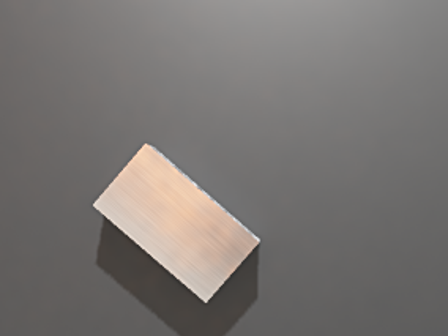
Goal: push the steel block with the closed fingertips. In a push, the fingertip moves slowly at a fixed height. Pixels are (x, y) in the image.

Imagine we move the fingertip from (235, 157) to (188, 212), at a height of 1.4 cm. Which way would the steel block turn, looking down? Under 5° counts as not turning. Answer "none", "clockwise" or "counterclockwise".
none
